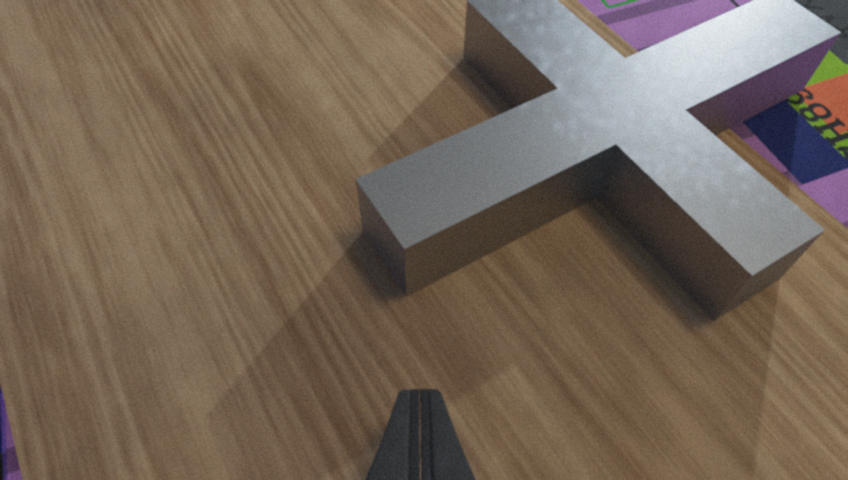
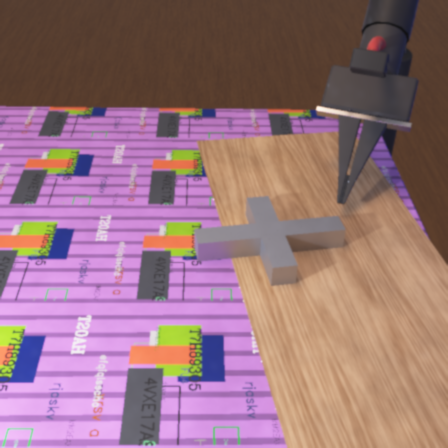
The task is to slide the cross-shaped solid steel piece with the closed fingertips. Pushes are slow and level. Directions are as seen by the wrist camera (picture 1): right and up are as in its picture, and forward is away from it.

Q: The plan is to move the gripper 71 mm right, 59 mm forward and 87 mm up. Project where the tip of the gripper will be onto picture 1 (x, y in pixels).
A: (639, 82)

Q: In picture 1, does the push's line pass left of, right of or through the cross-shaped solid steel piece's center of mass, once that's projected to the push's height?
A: Through it

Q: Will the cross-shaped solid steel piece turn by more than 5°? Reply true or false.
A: false
